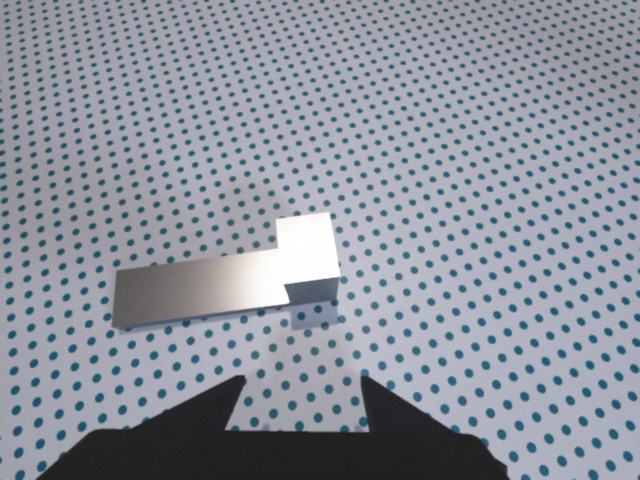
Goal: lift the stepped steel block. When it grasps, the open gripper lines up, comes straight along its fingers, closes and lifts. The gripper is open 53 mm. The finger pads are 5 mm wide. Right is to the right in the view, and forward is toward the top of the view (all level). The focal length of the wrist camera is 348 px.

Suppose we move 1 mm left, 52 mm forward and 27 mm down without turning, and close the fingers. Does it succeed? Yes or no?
No

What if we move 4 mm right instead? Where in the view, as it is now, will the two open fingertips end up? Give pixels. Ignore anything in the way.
[254, 378] and [369, 380]

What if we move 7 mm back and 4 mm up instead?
[240, 396] and [361, 398]

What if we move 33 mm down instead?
[257, 380] and [354, 381]

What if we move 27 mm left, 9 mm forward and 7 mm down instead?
[193, 359] and [301, 360]
